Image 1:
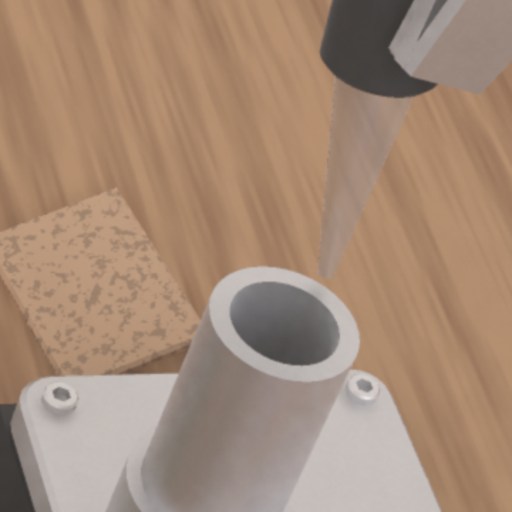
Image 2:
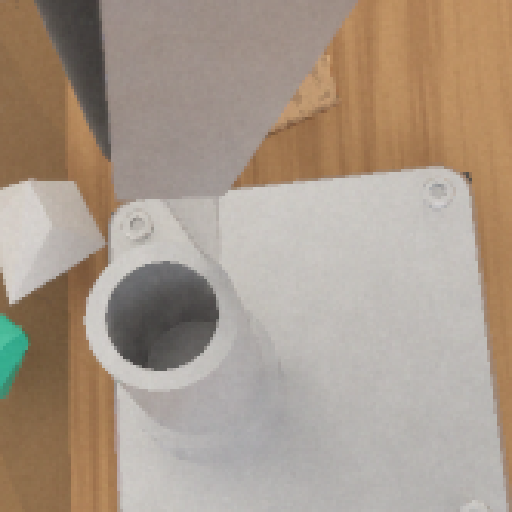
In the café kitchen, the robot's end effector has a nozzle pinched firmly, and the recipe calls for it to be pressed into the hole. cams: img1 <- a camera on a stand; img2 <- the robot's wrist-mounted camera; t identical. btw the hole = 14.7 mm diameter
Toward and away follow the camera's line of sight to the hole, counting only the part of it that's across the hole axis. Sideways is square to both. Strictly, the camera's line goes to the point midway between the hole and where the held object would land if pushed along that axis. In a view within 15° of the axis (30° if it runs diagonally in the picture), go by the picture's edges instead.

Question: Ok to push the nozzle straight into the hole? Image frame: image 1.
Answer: Not yet. Swing the nozzle's back end 8° right and 9° toward the camera, pivoting on its tip. Move the nozzle 2.2 mm left and 9.6 mm toward the camera. Then slide it straight in.
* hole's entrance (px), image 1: [284, 323]
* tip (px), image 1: [325, 273]
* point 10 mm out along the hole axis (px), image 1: [309, 267]
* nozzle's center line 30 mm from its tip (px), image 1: [378, 72]
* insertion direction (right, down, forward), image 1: [-0.34, 0.75, 0.56]
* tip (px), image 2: [212, 256]
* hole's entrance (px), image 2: [161, 315]
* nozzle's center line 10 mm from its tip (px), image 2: [198, 216]
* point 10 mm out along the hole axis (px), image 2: [147, 294]
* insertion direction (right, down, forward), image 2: [0.27, 0.26, 0.92]
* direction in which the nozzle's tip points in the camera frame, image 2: [0.30, 0.45, 0.84]
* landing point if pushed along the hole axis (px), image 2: [214, 260]
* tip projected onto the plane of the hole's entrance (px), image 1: [320, 285]
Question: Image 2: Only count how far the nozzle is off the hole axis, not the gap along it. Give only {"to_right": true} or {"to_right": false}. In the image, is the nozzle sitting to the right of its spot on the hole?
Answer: {"to_right": true}
